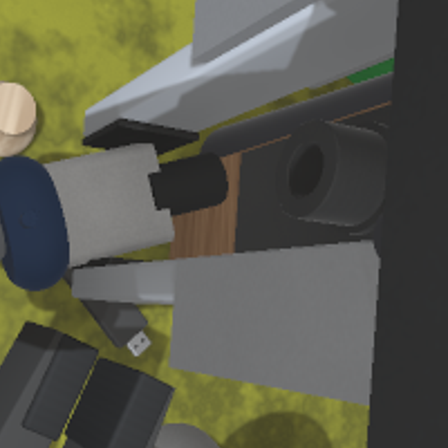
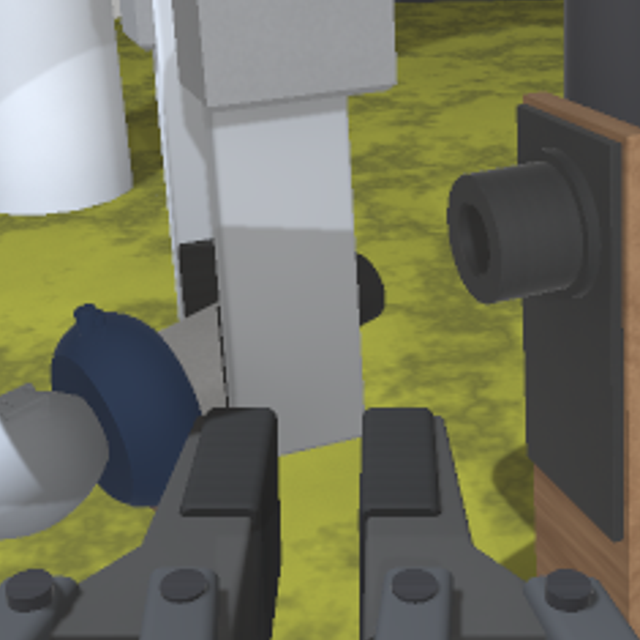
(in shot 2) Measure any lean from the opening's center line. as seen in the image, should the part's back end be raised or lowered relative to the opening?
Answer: it should be raised.
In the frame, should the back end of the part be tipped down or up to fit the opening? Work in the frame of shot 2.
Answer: up
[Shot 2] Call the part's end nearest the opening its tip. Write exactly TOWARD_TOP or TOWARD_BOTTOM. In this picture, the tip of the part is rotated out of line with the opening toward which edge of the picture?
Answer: TOWARD_TOP
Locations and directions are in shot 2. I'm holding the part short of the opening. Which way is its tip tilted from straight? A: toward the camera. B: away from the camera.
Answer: B
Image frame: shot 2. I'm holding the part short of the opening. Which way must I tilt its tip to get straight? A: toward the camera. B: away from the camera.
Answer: A
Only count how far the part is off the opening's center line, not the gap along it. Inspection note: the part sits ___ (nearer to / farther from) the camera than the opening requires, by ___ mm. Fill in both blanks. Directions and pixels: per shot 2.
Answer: Nearer to, 4 mm
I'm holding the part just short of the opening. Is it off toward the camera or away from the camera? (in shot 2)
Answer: It's off toward the camera.
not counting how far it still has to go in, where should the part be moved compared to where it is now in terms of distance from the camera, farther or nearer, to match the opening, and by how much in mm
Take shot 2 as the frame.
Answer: farther, 4 mm
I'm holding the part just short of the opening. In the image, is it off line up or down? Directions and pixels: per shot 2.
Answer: down
